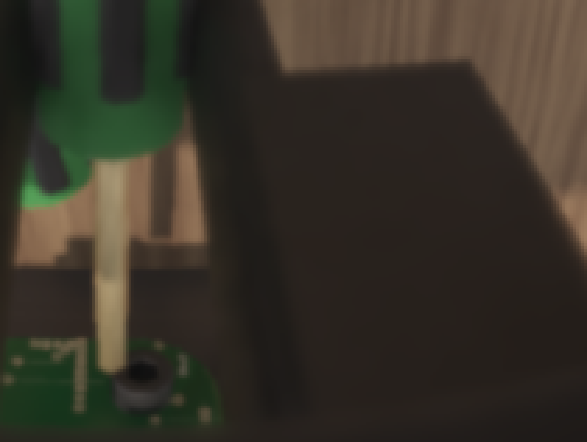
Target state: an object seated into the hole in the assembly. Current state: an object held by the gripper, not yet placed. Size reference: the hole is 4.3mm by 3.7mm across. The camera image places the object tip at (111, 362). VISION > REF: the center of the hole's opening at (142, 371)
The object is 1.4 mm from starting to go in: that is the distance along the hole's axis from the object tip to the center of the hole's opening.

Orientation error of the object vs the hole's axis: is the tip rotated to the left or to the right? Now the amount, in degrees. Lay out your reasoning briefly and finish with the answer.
Tip at (111, 362)
50 mm back along its center line: (111, 46)
If it were straight, that would be at (111, 46)
The difference has a component of 0.5 px to the right
At about 11.13 px/mm, that's 0.5 / 11.13 = 0.0 mm
Its back end leans asin(0.0 / 50) = 0° that way
Answer: 0 deg
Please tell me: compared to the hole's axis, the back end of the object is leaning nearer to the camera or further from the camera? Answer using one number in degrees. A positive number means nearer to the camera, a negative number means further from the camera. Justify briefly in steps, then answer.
Tip at (111, 362)
50 mm back along its center line: (111, 46)
If it were straight, that would be at (111, 46)
The difference has a component of 0.0 px further from the camera
At about 6.18 px/mm, that's 0.0 / 6.18 = 0.0 mm
Its back end leans asin(0.0 / 50) = 0° that way
Answer: 0
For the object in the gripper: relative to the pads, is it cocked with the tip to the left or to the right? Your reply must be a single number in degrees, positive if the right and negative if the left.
0
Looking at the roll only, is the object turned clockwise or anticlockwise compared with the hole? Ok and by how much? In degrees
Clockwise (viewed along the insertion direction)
Can't tell exactly from this view: probably between 23 deg clockwise and 8 deg anticlockwise. I'd look again from closer, or from another side.
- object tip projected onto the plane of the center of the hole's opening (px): (111, 368)
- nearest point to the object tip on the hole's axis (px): (142, 365)
